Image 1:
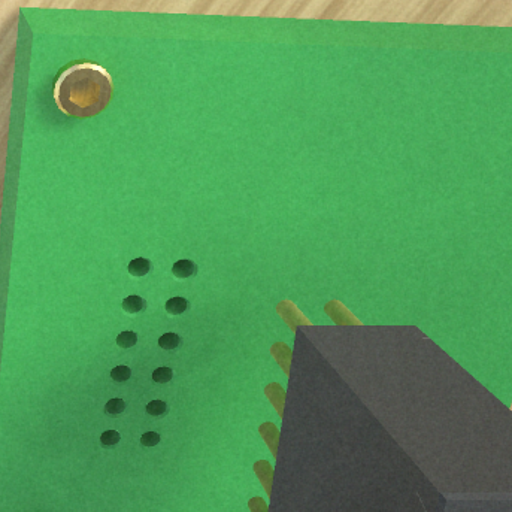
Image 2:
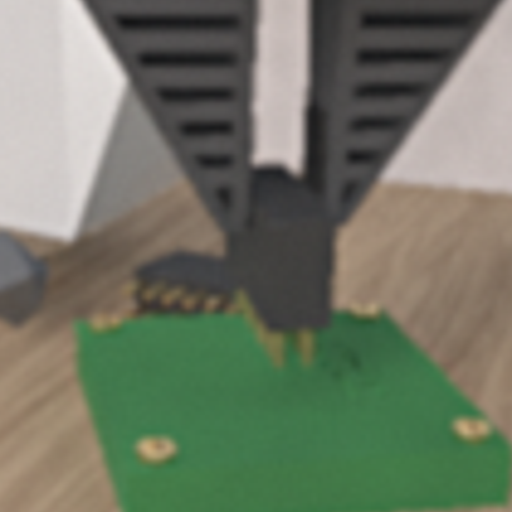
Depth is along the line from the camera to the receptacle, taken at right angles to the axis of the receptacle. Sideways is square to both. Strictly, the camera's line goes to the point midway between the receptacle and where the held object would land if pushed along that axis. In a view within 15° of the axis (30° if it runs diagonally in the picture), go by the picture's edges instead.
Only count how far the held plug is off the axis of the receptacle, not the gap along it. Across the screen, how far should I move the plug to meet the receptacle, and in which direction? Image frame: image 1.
12.2 mm to the left
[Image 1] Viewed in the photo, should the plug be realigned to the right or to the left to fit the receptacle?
Left
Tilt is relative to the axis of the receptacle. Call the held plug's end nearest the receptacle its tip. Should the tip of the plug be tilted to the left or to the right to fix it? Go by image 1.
The tip should be tilted to the right.
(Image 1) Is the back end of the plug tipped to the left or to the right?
right
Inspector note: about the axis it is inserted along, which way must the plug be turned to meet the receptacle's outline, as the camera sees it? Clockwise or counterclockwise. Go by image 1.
clockwise
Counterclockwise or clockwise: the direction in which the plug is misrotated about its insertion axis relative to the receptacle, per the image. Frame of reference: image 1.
counterclockwise
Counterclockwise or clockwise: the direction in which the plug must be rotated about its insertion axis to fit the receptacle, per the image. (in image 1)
clockwise
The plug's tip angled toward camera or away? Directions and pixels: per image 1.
away
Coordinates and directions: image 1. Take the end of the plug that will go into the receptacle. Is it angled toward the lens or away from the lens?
Away from the lens
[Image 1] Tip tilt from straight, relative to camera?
4° away from the camera.
